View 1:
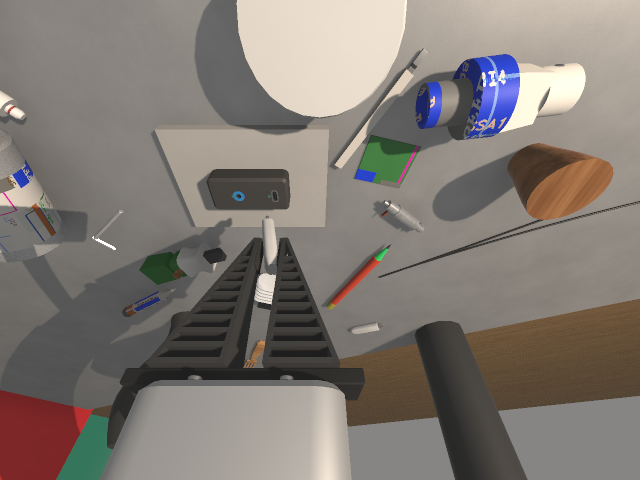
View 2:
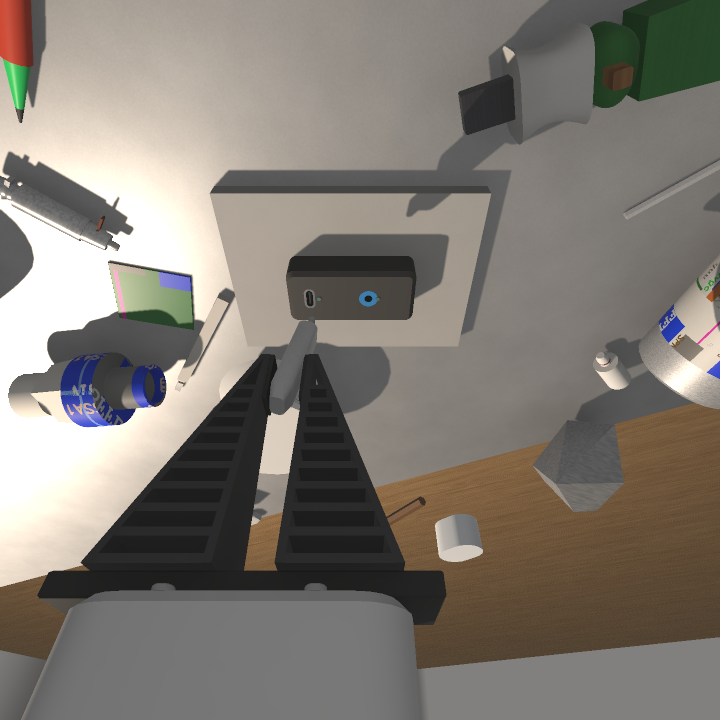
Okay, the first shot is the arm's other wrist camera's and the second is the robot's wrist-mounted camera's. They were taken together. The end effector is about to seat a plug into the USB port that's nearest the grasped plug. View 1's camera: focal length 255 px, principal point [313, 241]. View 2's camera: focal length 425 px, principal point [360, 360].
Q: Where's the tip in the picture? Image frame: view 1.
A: [267, 219]
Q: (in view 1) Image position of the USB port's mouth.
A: [274, 196]
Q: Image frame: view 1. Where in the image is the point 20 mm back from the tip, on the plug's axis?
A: [269, 238]
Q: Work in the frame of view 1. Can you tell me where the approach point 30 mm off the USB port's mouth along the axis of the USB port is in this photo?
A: [270, 221]
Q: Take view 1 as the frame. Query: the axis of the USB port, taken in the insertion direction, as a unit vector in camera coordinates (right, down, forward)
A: [0.00, -0.70, 0.72]
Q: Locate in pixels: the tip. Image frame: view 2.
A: [312, 323]
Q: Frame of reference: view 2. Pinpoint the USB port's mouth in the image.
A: [309, 298]
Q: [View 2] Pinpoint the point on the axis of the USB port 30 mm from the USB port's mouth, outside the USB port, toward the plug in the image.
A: [303, 340]
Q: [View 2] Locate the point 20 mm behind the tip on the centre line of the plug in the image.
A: [298, 354]
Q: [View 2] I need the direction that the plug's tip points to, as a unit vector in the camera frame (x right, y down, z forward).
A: [0.19, -0.69, 0.70]
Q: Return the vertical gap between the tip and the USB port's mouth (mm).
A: 24
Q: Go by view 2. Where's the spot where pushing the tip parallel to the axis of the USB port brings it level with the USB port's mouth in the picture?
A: [316, 291]
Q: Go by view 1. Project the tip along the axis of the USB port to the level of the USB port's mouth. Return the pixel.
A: [271, 200]
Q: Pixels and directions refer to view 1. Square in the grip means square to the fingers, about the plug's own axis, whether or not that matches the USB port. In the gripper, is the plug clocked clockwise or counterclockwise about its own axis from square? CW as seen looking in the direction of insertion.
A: clockwise
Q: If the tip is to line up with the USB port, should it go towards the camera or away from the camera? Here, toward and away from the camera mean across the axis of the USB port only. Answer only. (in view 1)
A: towards
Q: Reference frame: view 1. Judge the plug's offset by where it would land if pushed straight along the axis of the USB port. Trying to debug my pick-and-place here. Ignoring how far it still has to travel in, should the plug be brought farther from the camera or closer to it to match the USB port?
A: Closer
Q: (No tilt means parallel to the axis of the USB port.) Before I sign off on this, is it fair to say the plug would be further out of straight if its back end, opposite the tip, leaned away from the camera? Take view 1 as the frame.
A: No
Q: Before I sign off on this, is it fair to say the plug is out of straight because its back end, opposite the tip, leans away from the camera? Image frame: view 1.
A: No
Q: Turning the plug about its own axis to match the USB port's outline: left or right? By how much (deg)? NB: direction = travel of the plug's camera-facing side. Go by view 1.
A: 7° left
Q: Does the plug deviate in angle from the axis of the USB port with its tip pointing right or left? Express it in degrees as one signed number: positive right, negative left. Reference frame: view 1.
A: -10
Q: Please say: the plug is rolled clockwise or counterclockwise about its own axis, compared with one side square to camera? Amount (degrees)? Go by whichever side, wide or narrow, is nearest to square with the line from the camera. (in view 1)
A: 4° clockwise
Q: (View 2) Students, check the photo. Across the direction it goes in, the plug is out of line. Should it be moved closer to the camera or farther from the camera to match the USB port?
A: Farther
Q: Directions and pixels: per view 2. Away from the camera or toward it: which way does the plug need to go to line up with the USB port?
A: away
